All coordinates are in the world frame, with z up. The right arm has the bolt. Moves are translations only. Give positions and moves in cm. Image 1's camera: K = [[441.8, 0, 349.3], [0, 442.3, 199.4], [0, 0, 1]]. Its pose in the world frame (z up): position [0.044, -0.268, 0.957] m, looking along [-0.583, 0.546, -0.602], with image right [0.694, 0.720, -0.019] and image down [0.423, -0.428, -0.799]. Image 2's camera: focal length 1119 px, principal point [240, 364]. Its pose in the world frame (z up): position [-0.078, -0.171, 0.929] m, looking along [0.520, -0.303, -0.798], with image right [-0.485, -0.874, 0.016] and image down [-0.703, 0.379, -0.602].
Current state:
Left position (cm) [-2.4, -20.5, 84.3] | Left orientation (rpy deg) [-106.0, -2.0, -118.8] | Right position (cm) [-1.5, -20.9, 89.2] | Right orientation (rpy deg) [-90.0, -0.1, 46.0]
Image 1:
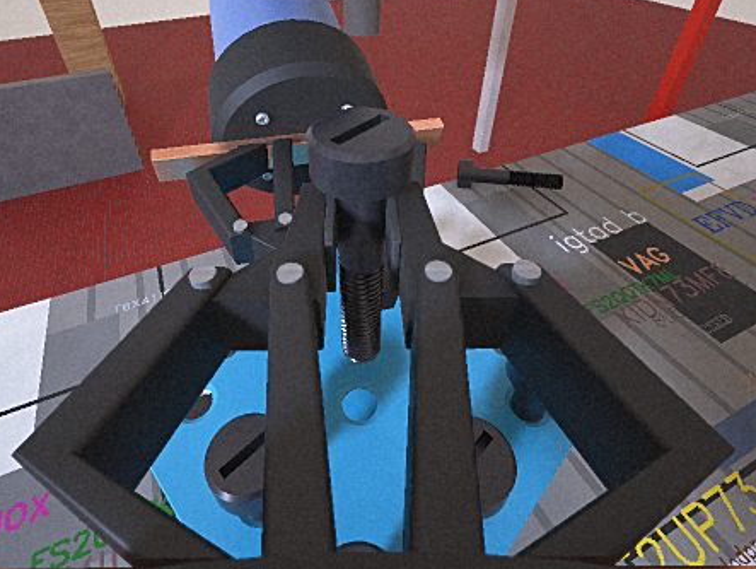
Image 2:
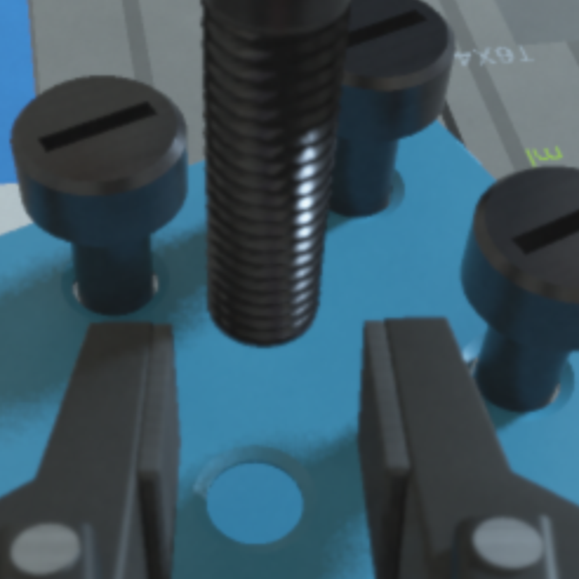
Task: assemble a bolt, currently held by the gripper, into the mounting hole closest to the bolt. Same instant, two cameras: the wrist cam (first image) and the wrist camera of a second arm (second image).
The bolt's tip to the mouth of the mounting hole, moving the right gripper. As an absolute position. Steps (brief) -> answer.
Now at [-1.5, -20.9, 89.2]
Move by [-0.2, 0.1, -3.6]
x: -1.5 - 0.2 = -1.7
y: -20.9 + 0.1 = -20.8
z: 89.2 - 3.6 = 85.6
So: [-1.7, -20.8, 85.6]
